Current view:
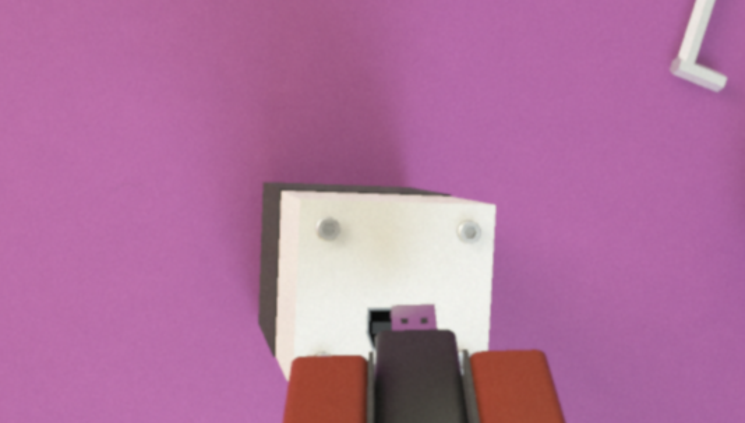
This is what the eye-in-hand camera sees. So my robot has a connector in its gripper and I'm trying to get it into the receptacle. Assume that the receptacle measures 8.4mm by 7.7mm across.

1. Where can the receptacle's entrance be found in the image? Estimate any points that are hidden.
(389, 329)
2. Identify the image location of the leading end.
(413, 320)
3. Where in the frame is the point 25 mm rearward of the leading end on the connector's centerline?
(419, 408)
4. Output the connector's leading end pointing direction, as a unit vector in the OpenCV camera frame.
[0.00, -0.45, 0.89]
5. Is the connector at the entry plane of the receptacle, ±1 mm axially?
no
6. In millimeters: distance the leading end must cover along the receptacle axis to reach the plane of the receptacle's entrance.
10.7 mm
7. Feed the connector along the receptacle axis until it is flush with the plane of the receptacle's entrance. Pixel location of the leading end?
(398, 309)
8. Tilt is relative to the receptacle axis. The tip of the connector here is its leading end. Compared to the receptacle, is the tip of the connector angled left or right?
Right.
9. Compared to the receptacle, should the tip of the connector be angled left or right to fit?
Left.
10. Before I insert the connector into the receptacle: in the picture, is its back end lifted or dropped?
Dropped
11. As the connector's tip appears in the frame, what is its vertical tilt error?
Tip tilted up
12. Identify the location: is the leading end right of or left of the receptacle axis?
right
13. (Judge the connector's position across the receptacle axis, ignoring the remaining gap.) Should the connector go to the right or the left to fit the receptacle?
It should go to the left.
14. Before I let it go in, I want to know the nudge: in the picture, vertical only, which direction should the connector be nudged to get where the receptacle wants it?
Down
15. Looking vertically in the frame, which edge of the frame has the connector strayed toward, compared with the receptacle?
The top edge
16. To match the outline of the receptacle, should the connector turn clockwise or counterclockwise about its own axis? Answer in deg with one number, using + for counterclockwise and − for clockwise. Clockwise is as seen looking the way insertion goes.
-7
